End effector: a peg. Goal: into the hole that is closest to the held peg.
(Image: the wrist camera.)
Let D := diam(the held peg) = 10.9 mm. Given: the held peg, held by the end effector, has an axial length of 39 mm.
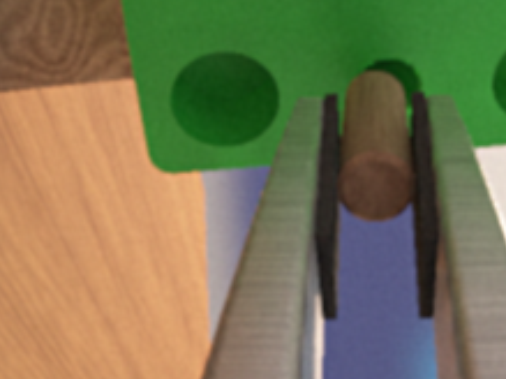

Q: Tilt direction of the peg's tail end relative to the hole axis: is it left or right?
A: Left
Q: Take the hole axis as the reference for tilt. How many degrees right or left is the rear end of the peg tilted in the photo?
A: 5° left.
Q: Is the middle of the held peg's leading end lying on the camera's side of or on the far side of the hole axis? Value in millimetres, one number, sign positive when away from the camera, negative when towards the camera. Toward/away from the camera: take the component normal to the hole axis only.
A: -1.8
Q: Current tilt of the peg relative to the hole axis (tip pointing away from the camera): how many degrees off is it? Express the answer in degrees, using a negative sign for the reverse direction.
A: +14
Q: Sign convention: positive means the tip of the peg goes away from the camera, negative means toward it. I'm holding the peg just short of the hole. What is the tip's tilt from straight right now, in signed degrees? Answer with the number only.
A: 14
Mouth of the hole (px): x=388, y=88
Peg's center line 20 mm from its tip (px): x=375, y=138
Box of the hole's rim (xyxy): [356, 59, 419, 115]
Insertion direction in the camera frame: [-0.16, -0.57, 0.81]
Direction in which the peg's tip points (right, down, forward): [-0.02, -0.39, 0.92]
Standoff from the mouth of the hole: 4.8 mm
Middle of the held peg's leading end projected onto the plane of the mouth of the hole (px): x=370, y=85
